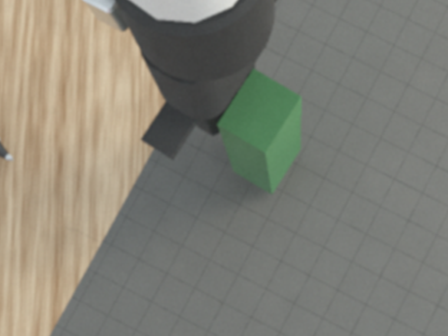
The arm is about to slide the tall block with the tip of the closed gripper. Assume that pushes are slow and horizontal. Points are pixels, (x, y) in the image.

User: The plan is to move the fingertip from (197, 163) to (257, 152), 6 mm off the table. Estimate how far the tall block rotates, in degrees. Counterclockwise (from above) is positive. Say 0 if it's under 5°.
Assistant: 0
